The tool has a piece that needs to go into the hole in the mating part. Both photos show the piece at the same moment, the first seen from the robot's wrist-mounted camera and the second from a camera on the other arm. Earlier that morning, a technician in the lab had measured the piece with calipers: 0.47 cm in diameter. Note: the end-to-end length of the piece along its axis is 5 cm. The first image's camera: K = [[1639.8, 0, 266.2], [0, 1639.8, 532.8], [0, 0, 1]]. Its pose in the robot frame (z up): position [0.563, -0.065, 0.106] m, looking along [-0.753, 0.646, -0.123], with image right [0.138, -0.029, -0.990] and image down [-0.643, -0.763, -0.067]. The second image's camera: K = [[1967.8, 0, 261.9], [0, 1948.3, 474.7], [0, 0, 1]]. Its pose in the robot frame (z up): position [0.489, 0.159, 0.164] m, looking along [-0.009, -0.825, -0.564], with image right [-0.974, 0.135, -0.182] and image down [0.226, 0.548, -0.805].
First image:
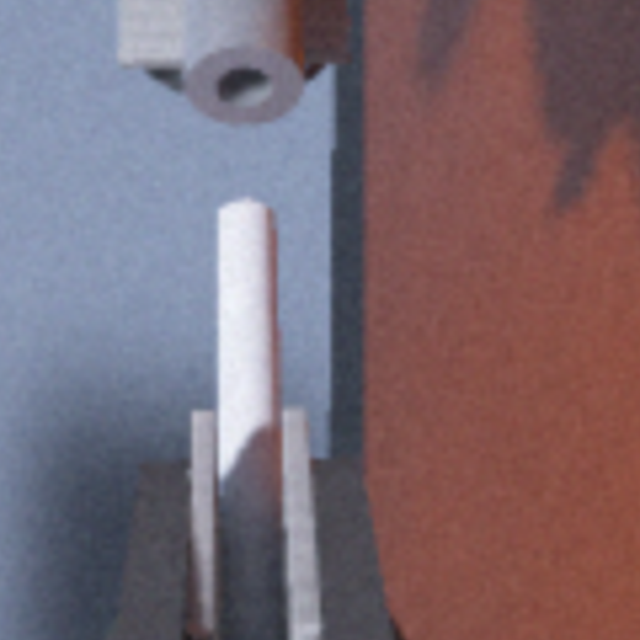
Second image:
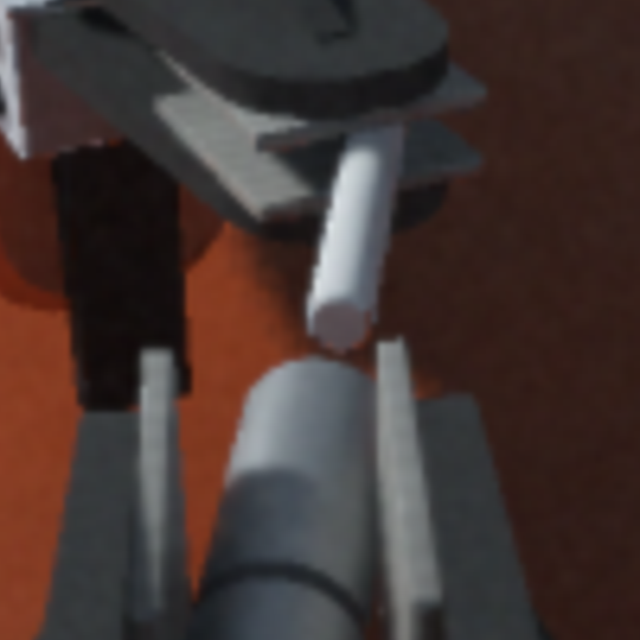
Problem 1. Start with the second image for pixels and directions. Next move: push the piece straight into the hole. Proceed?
Yes. It's lined up and straight, so push it straight in.
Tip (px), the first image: [246, 215]
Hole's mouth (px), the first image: [244, 87]
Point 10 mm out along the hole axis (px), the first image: [246, 184]
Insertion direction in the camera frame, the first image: [-0.02, -0.91, 0.42]
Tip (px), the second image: [338, 324]
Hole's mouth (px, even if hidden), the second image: [319, 424]
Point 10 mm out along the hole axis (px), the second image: [334, 346]
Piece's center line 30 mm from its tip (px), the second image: [374, 144]
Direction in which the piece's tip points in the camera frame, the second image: [-0.13, 0.57, -0.81]
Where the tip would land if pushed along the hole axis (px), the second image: [319, 424]
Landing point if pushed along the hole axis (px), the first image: [244, 87]
